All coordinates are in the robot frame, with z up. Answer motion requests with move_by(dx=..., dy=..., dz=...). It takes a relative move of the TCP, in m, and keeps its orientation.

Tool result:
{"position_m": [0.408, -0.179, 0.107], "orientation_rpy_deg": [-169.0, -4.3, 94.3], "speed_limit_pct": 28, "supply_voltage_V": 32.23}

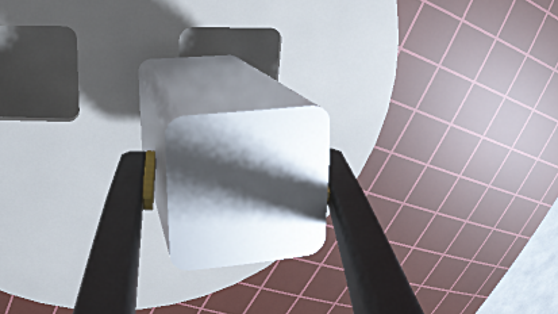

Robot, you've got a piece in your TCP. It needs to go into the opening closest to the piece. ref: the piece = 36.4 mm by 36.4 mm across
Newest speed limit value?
28%
